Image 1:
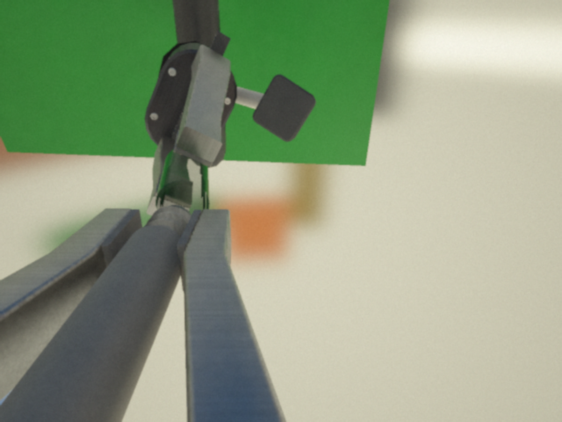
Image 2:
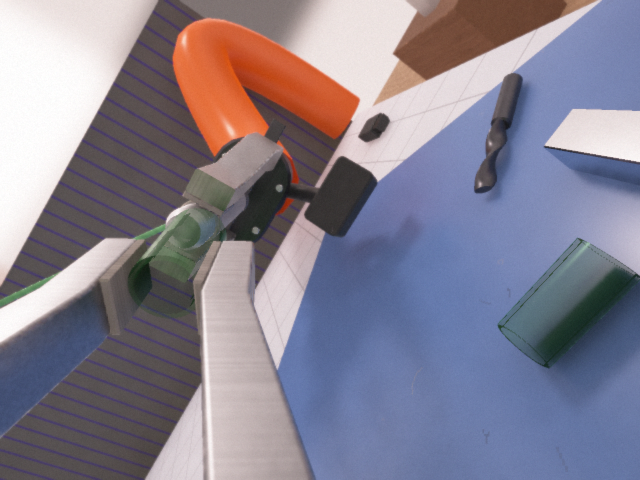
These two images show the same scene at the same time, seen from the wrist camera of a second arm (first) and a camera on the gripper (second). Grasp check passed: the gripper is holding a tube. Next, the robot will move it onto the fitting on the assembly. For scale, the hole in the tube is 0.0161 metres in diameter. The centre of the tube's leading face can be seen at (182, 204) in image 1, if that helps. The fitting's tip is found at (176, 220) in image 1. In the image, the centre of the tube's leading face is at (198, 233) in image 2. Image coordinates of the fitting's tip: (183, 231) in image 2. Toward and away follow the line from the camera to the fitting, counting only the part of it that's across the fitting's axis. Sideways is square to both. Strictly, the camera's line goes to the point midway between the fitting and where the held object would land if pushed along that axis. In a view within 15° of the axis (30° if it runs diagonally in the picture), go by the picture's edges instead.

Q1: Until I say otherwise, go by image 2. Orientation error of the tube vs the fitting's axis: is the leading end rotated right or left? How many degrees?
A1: left, 0.2°
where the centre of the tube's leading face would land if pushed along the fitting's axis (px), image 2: (200, 232)

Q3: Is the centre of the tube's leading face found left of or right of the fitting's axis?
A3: right
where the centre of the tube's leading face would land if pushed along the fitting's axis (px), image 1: (181, 206)

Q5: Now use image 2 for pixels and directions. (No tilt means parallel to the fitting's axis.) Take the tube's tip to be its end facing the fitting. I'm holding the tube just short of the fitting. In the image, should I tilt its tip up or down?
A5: Down
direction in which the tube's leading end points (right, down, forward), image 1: [0.20, 0.50, -0.84]
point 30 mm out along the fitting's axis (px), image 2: (150, 252)
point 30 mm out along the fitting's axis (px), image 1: (192, 190)
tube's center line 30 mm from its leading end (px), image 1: (186, 171)
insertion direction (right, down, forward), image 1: [0.03, 0.41, -0.91]
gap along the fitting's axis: 2 mm
